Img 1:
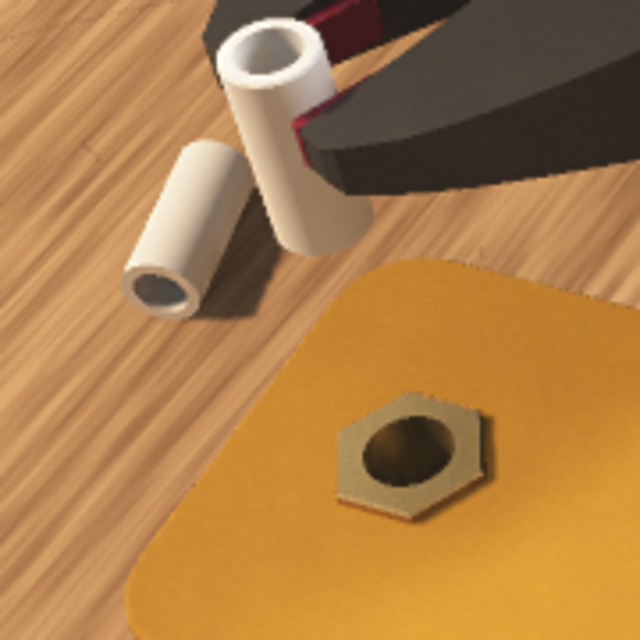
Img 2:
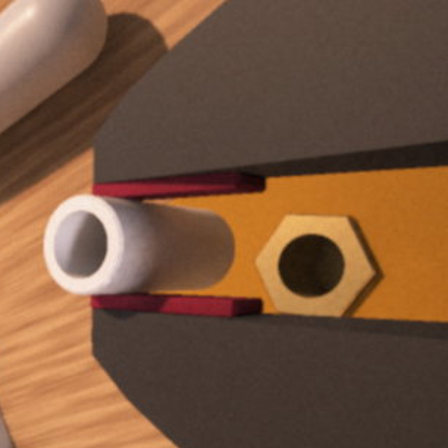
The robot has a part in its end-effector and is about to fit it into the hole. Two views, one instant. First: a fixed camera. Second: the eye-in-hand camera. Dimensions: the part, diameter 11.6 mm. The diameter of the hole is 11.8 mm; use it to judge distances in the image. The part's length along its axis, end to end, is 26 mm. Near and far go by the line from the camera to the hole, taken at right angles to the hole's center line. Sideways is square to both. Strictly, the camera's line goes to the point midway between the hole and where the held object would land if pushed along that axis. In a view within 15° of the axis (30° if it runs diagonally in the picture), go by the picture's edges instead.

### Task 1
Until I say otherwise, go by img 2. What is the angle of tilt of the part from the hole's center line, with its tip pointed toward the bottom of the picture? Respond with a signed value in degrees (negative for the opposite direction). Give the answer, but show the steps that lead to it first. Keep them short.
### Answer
Tip at (196, 249)
20 mm back along its center line: (112, 246)
If it were straight, that would be at (112, 247)
The difference has a component of 1.1 px toward the top of the picture
At about 8.22 px/mm, that's 1.1 / 8.22 = 0.1 mm
Its back end leans asin(0.1 / 20) = 0° that way
Final answer: 0
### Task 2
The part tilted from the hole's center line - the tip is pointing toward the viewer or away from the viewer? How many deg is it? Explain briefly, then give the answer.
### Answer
Tip at (196, 249)
20 mm back along its center line: (112, 246)
If it were straight, that would be at (112, 247)
The difference has a component of 0.1 px toward the viewer
At about 6.79 px/mm, that's 0.1 / 6.79 = 0.0 mm
Its back end leans asin(0.0 / 20) = 0° that way
Final answer: 0°
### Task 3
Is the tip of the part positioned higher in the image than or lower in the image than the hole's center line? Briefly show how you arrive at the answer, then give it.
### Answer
Tip at (196, 249), hole at (310, 265)
Gap along the axis ≈ 40.2 mm
Pushed straight in, it lands at (309, 252)
Its miss has a component of 13.0 px toward the top of the picture
Scale that way ≈ 5.52 px/mm
Offset = 13.0 / 5.52 = 2.4 mm
Final answer: higher
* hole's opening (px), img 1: (409, 451)
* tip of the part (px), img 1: (324, 220)
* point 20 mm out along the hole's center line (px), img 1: (374, 346)
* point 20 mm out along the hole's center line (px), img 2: (260, 266)
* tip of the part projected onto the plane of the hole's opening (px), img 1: (397, 442)
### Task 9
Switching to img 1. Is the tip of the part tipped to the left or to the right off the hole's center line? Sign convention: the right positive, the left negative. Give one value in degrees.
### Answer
0
